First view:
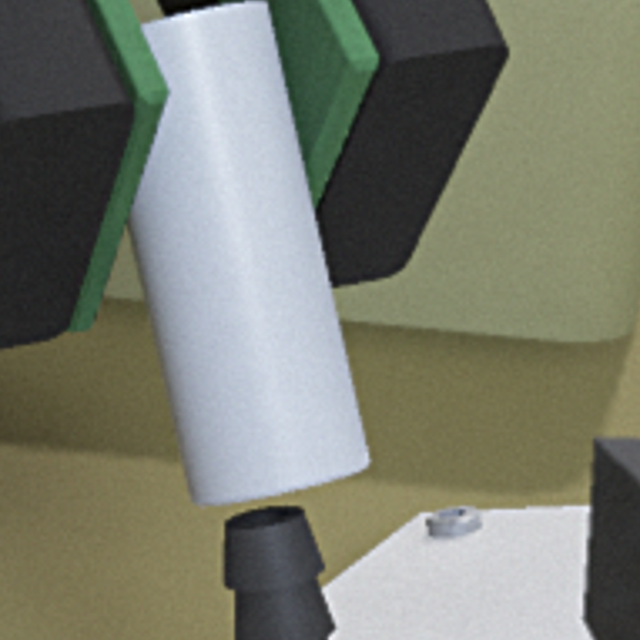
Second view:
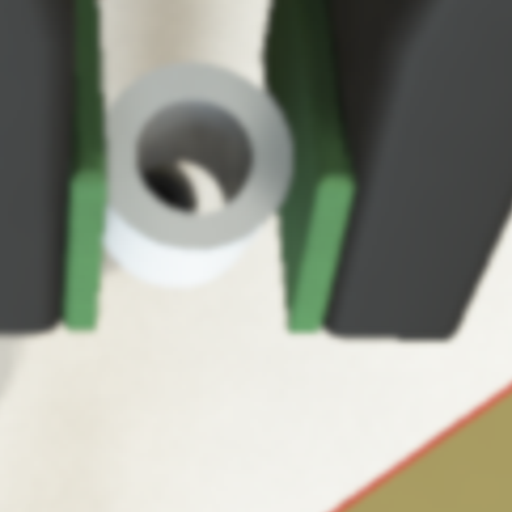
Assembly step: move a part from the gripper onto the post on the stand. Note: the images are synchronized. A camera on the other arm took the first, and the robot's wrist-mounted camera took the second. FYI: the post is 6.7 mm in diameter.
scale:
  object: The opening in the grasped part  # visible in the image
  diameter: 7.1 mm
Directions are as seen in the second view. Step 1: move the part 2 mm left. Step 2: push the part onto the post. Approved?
Not yet. Tilt the part's tail end 9° down in the image, pivoting on its leading end. Then make that move, and guide it straight on.
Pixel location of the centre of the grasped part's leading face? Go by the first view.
(280, 486)
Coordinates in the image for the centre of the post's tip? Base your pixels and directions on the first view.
(263, 517)
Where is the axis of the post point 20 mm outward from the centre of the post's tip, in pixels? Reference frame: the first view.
(208, 210)
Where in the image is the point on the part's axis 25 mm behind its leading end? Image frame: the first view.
(193, 101)
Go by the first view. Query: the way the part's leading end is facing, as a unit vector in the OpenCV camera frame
[0.23, 0.97, 0.10]
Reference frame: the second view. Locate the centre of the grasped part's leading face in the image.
(175, 208)
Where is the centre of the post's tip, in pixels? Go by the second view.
(154, 205)
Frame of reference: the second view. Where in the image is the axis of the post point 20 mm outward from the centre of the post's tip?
(156, 221)
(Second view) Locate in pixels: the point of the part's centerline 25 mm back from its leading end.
(190, 166)
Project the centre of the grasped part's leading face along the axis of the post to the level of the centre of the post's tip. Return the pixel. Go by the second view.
(174, 207)
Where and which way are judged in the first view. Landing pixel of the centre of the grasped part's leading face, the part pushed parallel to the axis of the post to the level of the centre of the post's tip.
(285, 511)
